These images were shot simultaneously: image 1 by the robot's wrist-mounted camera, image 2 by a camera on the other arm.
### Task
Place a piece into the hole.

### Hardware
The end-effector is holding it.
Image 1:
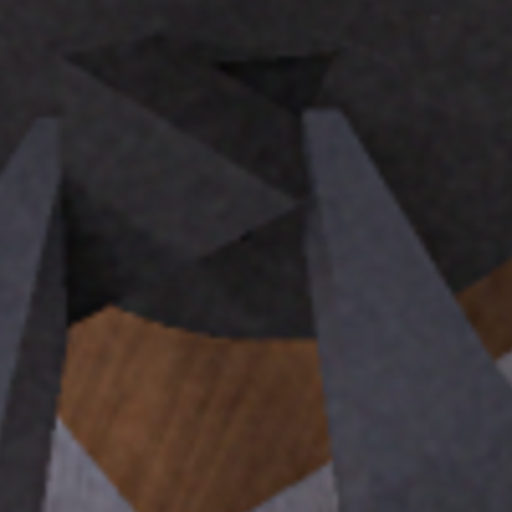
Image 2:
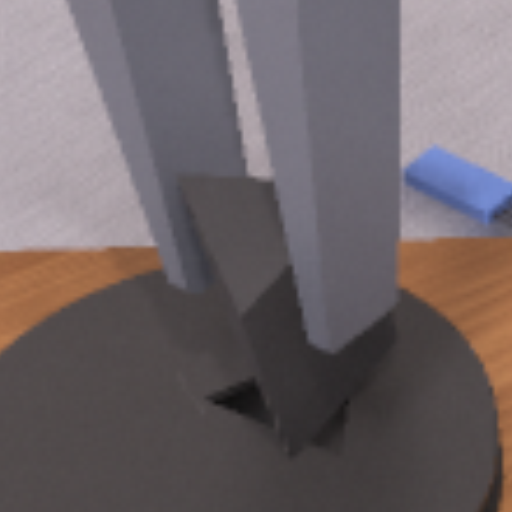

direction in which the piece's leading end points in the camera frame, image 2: [0.02, 0.45, 0.89]
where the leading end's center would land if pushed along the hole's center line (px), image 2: (311, 392)
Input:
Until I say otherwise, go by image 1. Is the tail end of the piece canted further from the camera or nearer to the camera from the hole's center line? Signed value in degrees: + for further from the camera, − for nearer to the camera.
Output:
-9
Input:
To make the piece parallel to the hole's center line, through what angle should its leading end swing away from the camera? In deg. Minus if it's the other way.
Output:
-9
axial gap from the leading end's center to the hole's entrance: 4.2 mm
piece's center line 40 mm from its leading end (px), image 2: (266, 245)
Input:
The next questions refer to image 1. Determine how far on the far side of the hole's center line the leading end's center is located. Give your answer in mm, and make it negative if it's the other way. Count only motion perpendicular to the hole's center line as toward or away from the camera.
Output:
2.1
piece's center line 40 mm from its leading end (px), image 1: (151, 189)
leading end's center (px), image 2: (307, 376)
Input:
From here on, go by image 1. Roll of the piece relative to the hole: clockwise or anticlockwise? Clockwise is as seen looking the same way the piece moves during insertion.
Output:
clockwise
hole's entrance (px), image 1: (231, 124)
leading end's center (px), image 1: (222, 145)
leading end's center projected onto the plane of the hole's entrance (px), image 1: (224, 136)
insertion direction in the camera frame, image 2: [0.04, 0.64, 0.77]
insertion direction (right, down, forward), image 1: [0.07, -0.28, 0.96]
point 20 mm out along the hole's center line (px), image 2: (281, 316)
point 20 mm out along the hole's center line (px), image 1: (223, 169)
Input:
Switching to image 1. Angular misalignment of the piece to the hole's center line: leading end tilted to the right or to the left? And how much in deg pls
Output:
right, 10°
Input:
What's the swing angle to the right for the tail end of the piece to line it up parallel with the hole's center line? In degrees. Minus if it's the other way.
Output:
10
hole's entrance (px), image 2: (300, 395)
